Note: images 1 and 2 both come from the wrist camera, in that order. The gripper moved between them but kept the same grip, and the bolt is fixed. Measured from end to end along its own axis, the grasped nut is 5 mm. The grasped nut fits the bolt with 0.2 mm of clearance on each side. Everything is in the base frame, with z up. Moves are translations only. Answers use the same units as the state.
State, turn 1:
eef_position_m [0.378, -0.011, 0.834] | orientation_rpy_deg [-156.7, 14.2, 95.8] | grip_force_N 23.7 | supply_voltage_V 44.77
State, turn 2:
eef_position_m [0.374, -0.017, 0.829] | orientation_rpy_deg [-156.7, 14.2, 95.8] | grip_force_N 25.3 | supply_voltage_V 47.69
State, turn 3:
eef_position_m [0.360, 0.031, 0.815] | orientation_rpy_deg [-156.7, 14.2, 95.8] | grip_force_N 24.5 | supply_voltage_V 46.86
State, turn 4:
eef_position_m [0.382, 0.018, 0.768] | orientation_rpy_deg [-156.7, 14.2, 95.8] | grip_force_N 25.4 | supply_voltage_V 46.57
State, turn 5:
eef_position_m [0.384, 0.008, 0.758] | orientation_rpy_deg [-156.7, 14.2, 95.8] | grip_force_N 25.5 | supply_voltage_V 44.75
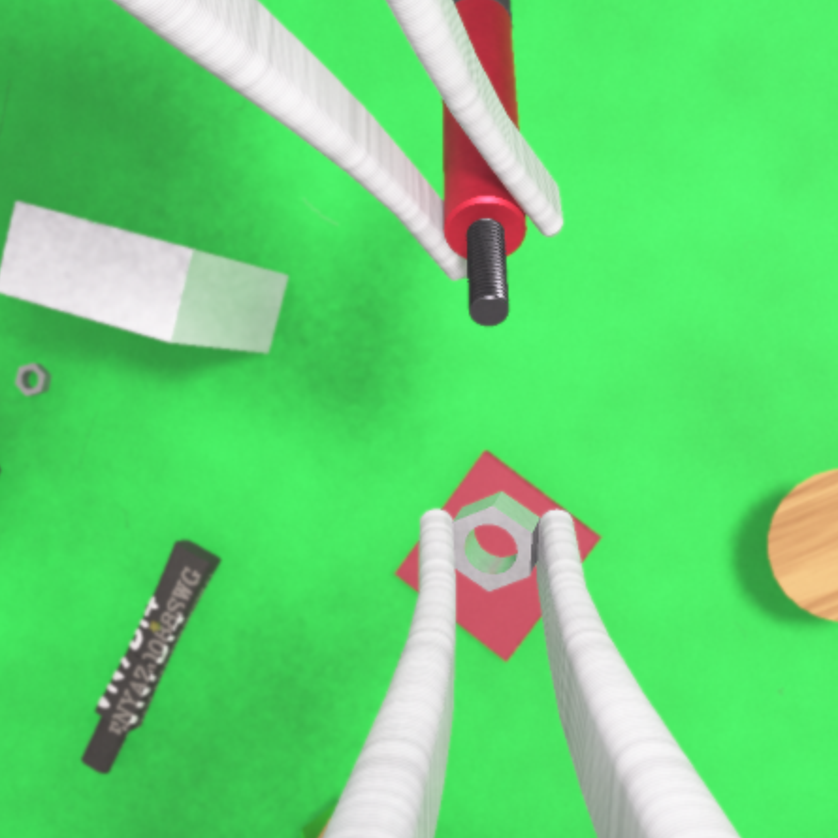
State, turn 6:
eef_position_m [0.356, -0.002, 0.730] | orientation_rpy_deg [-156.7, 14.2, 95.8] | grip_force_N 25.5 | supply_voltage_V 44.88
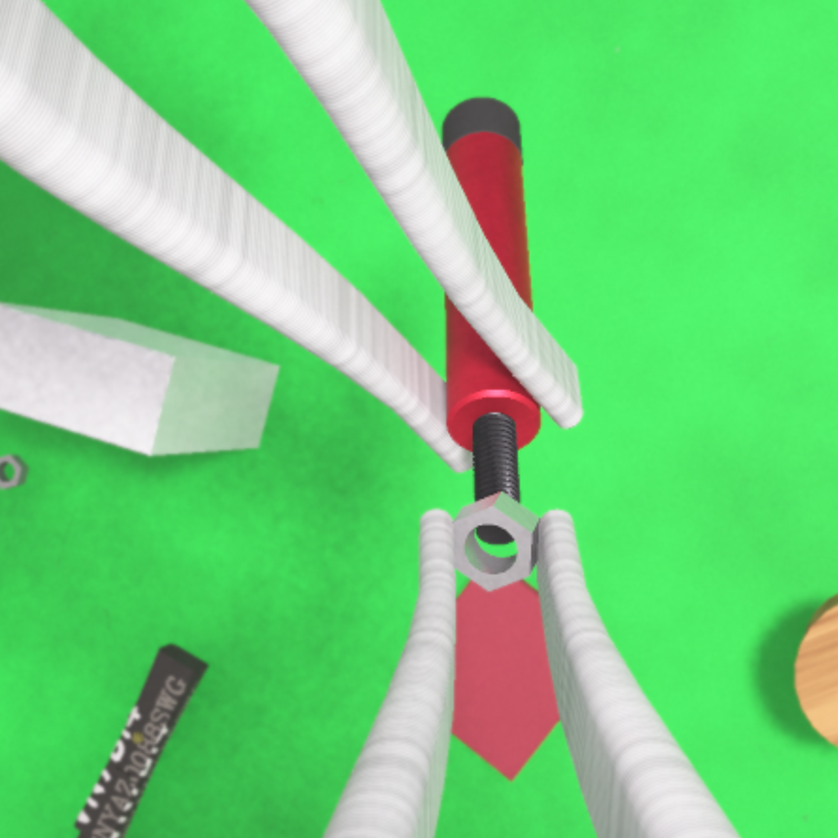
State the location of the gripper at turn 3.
[0.360, 0.031, 0.815]
